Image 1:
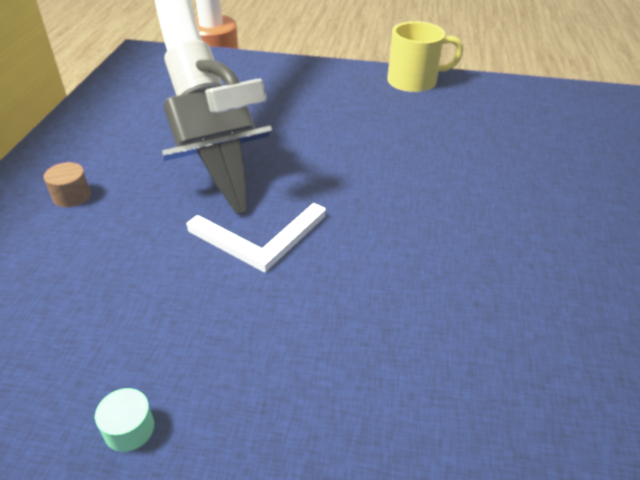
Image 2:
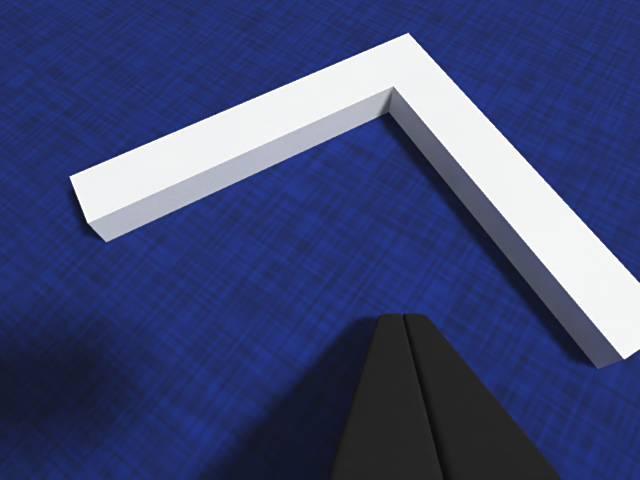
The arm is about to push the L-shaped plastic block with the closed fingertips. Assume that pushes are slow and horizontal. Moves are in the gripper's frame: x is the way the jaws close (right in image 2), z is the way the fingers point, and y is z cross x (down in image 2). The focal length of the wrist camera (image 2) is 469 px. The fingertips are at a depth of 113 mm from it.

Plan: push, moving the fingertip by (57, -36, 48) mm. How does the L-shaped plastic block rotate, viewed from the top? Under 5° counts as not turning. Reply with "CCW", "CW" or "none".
CCW

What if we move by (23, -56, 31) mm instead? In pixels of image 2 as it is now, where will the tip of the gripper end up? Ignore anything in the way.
(496, 55)

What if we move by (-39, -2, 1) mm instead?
(241, 310)

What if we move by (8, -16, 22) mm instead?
(425, 219)
